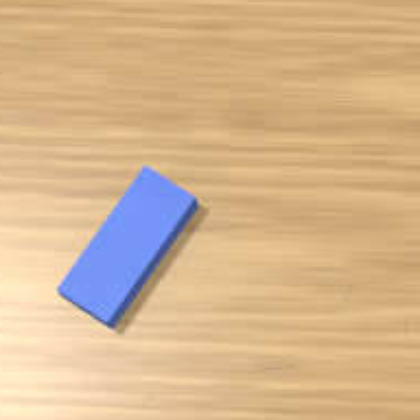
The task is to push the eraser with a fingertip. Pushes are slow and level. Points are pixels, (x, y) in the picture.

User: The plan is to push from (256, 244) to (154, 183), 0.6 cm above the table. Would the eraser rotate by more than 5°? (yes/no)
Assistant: yes
